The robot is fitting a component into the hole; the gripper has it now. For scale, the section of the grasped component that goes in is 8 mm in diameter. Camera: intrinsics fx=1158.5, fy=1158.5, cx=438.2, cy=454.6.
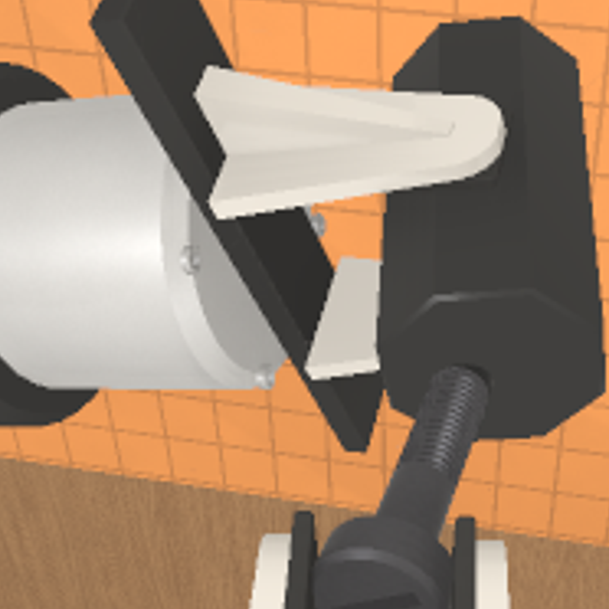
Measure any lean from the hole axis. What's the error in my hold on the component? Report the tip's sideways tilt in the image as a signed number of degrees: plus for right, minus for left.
12.7°
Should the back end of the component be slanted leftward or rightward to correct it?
It should be slanted rightward.
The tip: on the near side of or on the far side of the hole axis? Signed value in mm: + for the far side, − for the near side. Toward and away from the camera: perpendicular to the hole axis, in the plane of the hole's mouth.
-28.6
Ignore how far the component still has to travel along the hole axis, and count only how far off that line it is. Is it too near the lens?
Yes
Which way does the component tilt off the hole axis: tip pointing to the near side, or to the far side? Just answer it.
Far side
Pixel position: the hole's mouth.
(464, 383)
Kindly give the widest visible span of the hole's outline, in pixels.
58
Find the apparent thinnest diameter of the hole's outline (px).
38
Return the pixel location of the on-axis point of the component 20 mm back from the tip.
(422, 487)
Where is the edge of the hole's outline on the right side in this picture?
(494, 383)
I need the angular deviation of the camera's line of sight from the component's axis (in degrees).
37.8
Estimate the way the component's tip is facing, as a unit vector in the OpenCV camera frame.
[0.24, -0.61, 0.75]
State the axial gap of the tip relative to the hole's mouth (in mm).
25.8
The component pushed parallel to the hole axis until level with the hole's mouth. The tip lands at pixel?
(460, 254)
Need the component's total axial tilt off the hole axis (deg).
18.8
